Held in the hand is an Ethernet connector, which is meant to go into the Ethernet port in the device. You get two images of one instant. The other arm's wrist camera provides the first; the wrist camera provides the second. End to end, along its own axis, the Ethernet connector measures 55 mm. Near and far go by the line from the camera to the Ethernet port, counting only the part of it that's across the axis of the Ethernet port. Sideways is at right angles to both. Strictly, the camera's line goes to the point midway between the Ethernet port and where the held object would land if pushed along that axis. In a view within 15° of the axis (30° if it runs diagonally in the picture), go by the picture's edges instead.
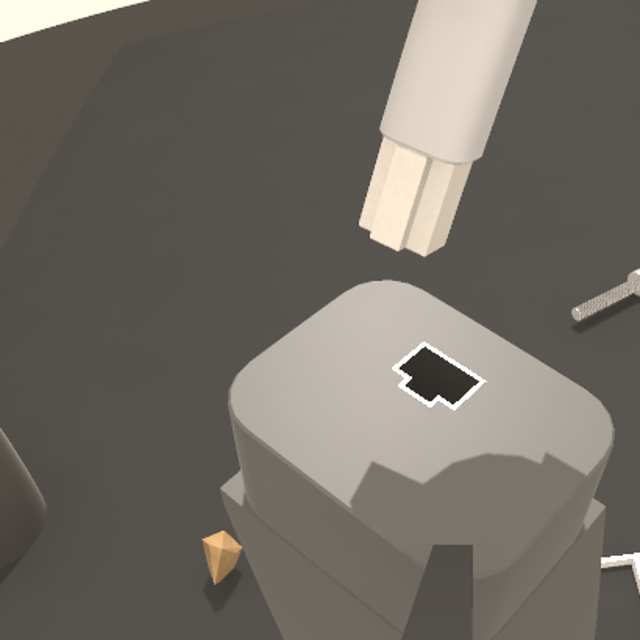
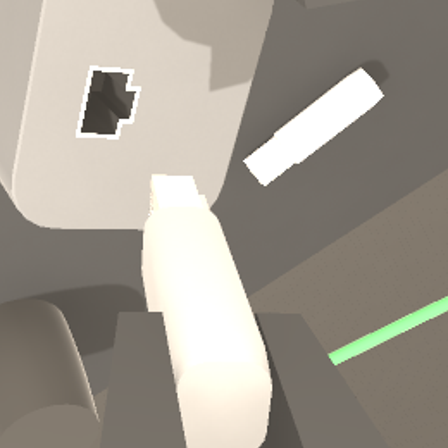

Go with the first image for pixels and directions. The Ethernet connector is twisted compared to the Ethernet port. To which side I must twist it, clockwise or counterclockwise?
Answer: Clockwise
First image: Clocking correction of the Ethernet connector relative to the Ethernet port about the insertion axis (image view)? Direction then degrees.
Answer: CW 10 deg
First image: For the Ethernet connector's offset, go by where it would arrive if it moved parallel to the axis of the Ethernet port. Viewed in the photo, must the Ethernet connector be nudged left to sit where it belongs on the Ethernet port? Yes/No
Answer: No
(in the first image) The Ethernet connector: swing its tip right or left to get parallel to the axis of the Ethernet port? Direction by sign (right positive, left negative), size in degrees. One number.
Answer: 12
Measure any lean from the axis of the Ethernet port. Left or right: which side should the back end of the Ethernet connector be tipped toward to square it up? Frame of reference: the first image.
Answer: Left
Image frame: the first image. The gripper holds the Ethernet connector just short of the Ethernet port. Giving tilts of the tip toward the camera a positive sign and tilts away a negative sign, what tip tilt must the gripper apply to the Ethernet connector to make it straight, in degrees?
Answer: -15°
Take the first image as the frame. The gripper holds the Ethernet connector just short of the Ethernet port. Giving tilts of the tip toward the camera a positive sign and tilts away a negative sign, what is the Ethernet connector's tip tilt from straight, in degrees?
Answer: +15°
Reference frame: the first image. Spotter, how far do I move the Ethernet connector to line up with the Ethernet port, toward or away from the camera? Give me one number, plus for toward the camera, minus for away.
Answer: +2 mm
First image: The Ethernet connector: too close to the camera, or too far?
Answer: Too far
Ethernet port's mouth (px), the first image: x=438, y=375
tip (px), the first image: x=401, y=236
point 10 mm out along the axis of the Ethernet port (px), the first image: x=443, y=333
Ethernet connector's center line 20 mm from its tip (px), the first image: x=440, y=113
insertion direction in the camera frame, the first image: [-0.11, 0.60, 0.79]
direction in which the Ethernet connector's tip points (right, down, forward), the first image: [-0.31, 0.76, 0.58]
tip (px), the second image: x=169, y=207
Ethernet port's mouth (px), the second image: x=104, y=103
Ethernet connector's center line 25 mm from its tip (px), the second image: x=188, y=280
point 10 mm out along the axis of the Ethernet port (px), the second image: x=124, y=123
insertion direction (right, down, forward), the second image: [-0.32, -0.45, 0.83]
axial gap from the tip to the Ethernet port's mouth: 27 mm
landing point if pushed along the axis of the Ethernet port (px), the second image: x=109, y=142
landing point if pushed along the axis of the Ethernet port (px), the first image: x=394, y=361
